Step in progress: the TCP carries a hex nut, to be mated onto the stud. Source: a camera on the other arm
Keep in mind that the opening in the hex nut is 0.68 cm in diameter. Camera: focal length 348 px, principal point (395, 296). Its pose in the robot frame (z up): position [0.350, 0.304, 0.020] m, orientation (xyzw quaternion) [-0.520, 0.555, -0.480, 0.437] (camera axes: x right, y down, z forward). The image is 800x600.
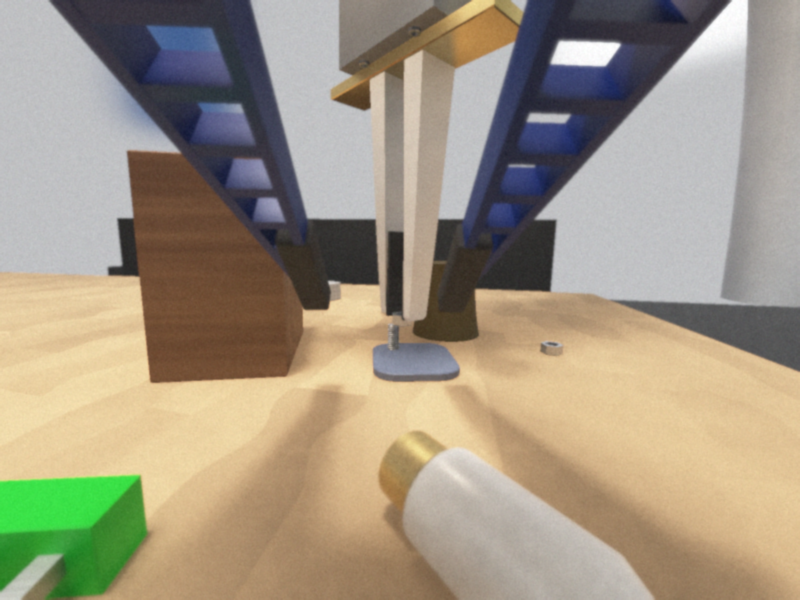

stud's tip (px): (393, 324)
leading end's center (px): (401, 323)
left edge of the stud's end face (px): (387, 324)
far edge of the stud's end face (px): (393, 323)
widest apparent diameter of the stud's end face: 11 px
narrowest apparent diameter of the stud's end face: 3 px
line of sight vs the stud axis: 76°
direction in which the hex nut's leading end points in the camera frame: [-0.04, 0.98, 0.18]
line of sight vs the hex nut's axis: 75°
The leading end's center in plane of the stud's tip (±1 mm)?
yes
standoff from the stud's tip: 0 mm
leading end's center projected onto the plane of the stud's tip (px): (401, 324)
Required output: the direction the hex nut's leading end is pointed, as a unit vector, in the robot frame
[0.03, 0.02, -1.00]
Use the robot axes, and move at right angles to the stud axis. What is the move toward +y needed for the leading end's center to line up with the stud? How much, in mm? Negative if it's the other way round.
4
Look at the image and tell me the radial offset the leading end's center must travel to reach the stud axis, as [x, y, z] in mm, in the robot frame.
[0.1, 4.1, 0.0]
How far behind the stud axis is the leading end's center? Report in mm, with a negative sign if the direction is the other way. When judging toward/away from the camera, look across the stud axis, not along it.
0
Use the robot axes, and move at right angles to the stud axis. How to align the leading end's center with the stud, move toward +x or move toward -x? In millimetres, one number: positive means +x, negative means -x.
0
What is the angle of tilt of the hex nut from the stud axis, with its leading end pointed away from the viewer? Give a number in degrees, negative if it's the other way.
1
